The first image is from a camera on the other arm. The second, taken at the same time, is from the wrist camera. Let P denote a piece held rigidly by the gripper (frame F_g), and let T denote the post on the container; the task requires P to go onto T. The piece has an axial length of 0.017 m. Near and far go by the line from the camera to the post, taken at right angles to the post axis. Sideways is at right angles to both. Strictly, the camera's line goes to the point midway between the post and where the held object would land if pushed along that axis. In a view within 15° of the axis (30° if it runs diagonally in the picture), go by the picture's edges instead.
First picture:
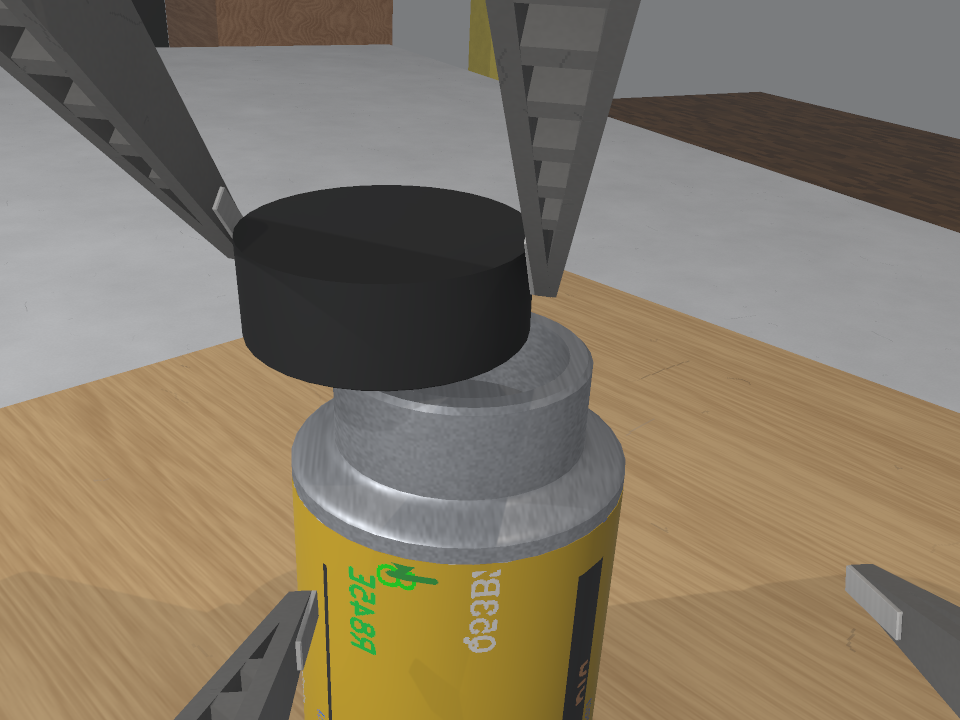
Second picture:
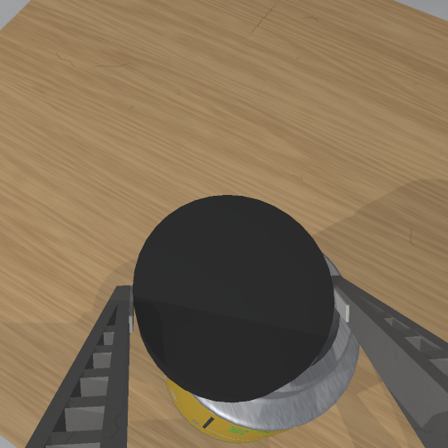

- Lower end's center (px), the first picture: (388, 323)
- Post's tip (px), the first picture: (463, 347)
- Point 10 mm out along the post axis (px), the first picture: (465, 293)
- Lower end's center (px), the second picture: (226, 303)
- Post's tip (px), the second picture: (273, 304)
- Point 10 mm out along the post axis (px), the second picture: (280, 293)
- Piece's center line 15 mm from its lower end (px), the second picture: (232, 288)
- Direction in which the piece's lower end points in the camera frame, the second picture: [0.00, 0.49, 0.87]
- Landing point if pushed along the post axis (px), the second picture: (224, 306)
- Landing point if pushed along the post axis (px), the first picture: (388, 337)
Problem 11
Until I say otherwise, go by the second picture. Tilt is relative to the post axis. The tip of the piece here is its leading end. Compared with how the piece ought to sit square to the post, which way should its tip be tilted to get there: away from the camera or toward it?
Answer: Toward it
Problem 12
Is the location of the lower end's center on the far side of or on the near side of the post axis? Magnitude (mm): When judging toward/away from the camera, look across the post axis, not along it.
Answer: Near side, 7.6 mm
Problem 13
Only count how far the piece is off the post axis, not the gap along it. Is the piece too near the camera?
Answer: Yes
